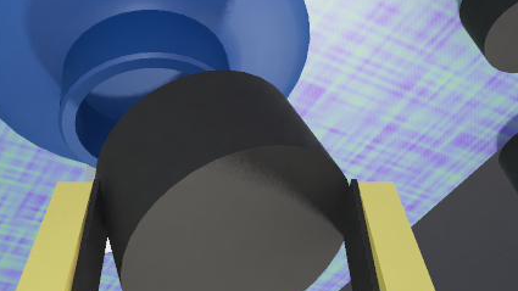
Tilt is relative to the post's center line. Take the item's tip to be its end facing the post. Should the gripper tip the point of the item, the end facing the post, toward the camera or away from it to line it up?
Toward the camera
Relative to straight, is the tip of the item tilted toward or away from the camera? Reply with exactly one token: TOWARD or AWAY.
AWAY
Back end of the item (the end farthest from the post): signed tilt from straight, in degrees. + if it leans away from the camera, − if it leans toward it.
-8°
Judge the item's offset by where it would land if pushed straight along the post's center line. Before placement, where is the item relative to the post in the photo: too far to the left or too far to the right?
It's too far to the right.
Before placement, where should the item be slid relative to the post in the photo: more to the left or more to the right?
It should be slid more to the left.
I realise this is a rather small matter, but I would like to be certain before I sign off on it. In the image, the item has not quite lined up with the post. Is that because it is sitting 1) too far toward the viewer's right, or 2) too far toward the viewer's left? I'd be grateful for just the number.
1
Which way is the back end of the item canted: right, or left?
It's canted right.
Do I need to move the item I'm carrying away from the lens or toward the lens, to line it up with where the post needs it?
I need to move it away from the lens.
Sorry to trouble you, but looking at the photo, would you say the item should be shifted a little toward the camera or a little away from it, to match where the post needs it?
away
